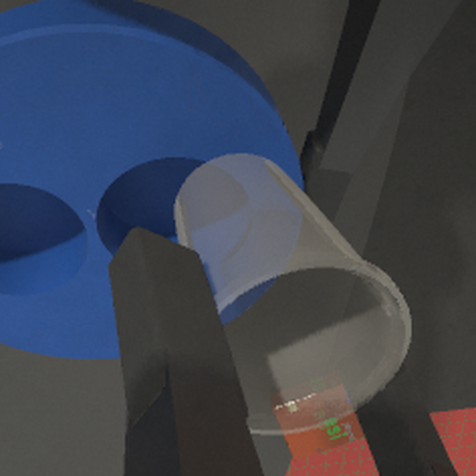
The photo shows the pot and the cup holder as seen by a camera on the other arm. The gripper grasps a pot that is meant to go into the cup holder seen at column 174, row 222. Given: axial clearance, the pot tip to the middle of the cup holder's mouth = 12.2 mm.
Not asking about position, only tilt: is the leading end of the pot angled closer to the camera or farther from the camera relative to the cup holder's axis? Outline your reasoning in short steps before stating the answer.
If it were straight, the pot would be seen about 39° from end-on
It's seen about 33° from end-on
Its back end leans 39 - 33 = 6° closer to the camera, so its leading end points farther from the camera
Final answer: farther
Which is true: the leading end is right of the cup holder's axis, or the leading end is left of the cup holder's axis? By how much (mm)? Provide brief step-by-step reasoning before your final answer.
Leading end at (236, 209), cup holder at (174, 222)
Gap along the axis ≈ 12.2 mm
Pushed straight in, it lands at (227, 174)
Its miss has a component of 60.5 px right
Scale that way ≈ 4.7 px/mm
Offset = 60.5 / 4.7 = 12.9 mm
Final answer: right, 12.9 mm
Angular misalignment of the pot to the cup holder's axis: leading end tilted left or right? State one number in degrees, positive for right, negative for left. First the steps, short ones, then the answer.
Leading end at (236, 209)
30 mm back along its center line: (281, 306)
If it were straight, that would be at (261, 325)
The difference has a component of 21.4 px right
At about 6.27 px/mm, that's 21.4 / 6.27 = 3.4 mm
Its back end leans asin(3.4 / 30) = 7° that way, so its leading end points left
Final answer: -7
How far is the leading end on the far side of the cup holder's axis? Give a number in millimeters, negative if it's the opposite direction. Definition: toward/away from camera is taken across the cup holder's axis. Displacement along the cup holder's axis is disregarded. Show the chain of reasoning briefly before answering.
Leading end at (236, 209), cup holder at (174, 222)
Gap along the axis ≈ 12.2 mm
Pushed straight in, it lands at (227, 174)
Its miss has a component of 40.1 px closer to the camera
Scale that way ≈ 3.7 px/mm
Offset = 40.1 / 3.7 = 10.8 mm
Final answer: -10.8
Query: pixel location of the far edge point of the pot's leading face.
(243, 258)
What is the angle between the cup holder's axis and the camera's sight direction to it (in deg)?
39 deg
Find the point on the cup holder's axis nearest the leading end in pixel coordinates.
(178, 258)
